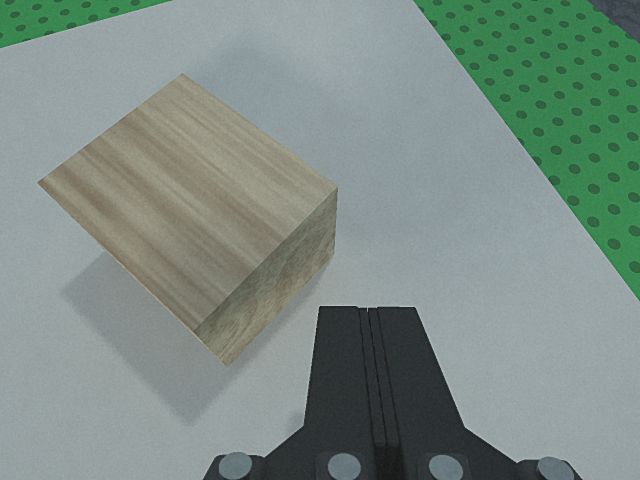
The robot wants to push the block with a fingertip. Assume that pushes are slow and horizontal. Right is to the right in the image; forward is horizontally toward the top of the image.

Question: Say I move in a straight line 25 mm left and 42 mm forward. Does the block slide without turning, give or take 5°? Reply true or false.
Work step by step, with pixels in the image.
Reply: The push goes from (365, 338) to (267, 186).
In the image, it goes mostly up.
The center of mass is at (205, 223). Projected to the push's height, it's at (191, 193).
The push's line passes right of the center of mass.
Pushing up, right of the center of mass, turns it counterclockwise.
Answer: false

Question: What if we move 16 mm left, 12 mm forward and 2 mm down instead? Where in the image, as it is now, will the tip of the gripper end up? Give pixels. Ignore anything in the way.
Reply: (298, 292)

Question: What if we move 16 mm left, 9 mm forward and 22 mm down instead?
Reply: (303, 328)

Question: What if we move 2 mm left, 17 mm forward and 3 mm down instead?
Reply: (354, 276)

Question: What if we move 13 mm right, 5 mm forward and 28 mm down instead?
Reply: (401, 343)

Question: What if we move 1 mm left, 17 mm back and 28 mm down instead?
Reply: (356, 425)

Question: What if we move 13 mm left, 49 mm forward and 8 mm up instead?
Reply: (312, 150)
